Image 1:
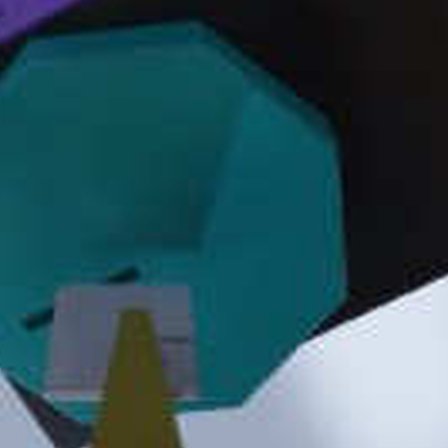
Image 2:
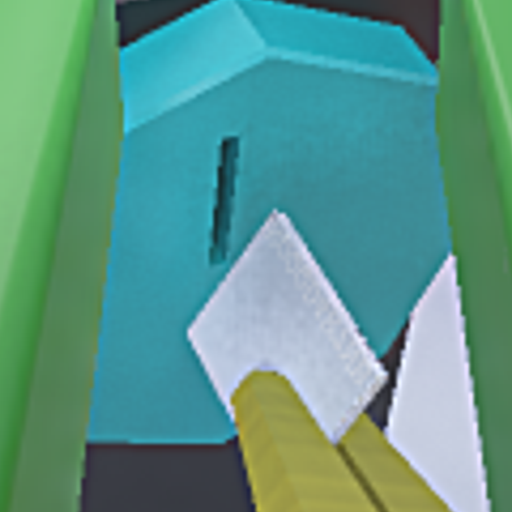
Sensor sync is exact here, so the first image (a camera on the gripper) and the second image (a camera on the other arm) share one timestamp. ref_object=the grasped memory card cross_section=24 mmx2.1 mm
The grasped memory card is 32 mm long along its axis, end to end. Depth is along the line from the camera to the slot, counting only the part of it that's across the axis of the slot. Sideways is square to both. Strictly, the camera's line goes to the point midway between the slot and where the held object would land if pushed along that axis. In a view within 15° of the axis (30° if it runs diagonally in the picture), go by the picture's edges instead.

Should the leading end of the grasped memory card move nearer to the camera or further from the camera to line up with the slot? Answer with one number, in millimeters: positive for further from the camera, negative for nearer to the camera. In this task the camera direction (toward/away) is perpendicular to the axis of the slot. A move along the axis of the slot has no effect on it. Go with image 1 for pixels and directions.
+5.6

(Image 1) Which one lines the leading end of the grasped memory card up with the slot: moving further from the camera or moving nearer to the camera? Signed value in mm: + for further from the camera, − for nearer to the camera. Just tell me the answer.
+5.6

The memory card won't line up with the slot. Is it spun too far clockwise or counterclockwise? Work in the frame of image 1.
It's spun 29° too far clockwise.

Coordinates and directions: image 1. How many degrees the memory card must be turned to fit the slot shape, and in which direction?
29° counterclockwise
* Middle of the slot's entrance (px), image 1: [80, 299]
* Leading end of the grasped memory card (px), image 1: [123, 289]
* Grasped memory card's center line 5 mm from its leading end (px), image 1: [123, 303]
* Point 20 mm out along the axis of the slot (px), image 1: [75, 361]
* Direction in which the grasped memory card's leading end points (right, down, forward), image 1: [0.00, -0.31, 0.95]
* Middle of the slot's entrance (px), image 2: [223, 203]
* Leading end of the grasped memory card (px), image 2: [234, 273]
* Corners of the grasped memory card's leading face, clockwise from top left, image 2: [273, 210], [284, 212], [196, 333], [185, 331]
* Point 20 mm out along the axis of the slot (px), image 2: [281, 300]
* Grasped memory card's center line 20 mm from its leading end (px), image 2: [292, 374]
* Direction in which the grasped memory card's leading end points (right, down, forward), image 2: [-0.37, -0.60, 0.71]
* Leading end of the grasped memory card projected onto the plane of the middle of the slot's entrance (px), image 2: [221, 250]
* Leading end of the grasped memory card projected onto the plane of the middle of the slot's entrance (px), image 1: [123, 275]
